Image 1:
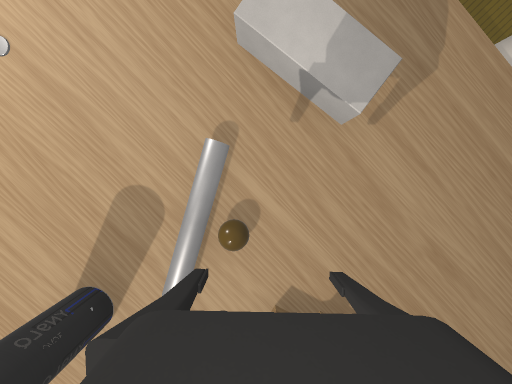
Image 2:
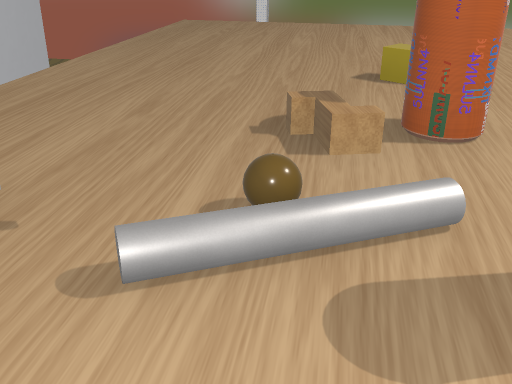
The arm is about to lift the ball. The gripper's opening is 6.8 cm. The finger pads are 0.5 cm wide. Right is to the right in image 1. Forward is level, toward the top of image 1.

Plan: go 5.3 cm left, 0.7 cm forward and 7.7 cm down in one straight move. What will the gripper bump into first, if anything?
Nothing
